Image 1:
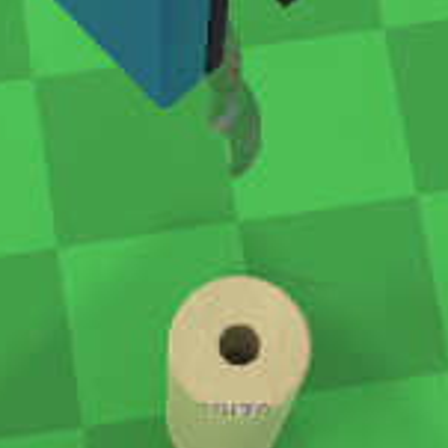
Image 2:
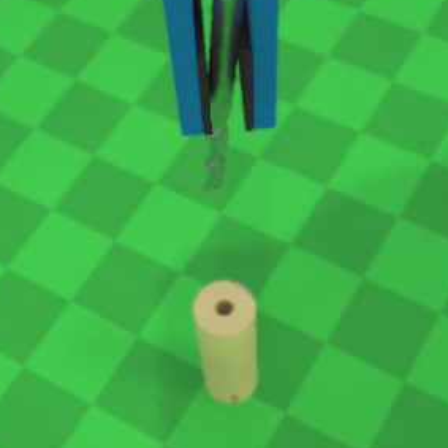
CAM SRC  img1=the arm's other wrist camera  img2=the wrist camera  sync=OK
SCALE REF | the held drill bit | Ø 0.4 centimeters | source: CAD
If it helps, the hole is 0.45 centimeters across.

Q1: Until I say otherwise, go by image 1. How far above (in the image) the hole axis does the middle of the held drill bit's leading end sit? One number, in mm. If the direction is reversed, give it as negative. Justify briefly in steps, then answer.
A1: Lower end at (244, 155), hole at (240, 344)
Gap along the axis ≈ 55.0 mm
Pushed straight in, it lands at (218, 321)
Its miss has a component of 22.9 px up in the image
Scale that way ≈ 9.06 px/mm
Offset = 22.9 / 9.06 = 2.5 mm
Answer: 2.5
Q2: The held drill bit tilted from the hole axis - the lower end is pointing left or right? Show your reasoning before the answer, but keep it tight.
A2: Lower end at (244, 155)
10 mm back along its center line: (225, 98)
If it were straight, that would be at (252, 107)
The difference has a component of 26.6 px left
At about 14.57 px/mm, that's 26.6 / 14.57 = 1.8 mm
Its back end leans asin(1.8 / 10) = 10° that way, so its lower end points right
Answer: right
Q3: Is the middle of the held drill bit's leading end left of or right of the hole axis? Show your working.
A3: Lower end at (244, 155), hole at (240, 344)
Gap along the axis ≈ 55.0 mm
Pushed straight in, it lands at (218, 321)
Its miss has a component of 21.4 px left
Scale that way ≈ 9.28 px/mm
Offset = 21.4 / 9.28 = 2.3 mm
Answer: left
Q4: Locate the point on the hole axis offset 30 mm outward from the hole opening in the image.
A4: (256, 273)
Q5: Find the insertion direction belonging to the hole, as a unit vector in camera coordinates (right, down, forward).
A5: [0.00, 0.24, 0.97]
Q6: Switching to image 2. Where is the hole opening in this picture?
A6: (224, 307)
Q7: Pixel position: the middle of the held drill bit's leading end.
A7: (212, 186)
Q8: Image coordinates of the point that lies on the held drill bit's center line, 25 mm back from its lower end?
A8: (218, 114)
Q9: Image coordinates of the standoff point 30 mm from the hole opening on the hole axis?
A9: (217, 242)
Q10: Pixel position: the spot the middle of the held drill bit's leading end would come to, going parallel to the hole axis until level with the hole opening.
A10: (225, 319)
